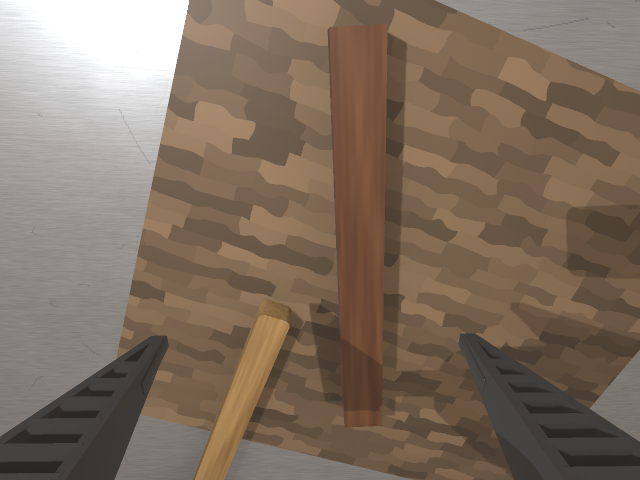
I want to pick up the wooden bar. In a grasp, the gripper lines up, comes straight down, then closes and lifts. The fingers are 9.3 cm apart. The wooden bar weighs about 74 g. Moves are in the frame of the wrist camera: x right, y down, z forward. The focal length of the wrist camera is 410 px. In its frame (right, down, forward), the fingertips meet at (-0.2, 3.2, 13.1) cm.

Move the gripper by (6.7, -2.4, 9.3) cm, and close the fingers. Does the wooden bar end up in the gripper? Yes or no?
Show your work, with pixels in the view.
Open fingertips: (353, 254) and (523, 254)
Their height above the table: 0.9 cm
Way in: a finger hits the wooden bar at (356, 263).
Answer: No
